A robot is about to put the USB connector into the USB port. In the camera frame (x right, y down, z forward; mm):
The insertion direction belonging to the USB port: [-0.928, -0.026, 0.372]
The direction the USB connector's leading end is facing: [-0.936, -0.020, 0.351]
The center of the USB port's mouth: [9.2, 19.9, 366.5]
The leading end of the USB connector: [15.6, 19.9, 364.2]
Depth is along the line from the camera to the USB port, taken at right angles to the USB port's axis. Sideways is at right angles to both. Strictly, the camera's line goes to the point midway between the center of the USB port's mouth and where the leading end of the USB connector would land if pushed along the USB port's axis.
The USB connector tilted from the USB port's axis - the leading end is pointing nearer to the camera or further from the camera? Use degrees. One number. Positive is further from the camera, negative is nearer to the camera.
-1.2

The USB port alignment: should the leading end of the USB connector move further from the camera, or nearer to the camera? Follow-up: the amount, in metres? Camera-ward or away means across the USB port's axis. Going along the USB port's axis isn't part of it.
0.0002 m nearer

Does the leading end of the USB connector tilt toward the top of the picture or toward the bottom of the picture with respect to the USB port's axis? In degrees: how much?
0.4 degrees down
